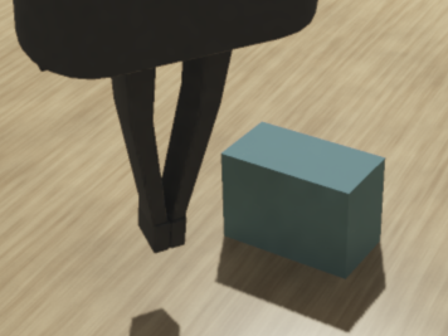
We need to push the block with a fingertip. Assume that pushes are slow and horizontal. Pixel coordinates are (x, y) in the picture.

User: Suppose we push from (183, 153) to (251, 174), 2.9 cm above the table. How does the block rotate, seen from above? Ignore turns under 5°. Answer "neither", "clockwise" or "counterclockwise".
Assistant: neither
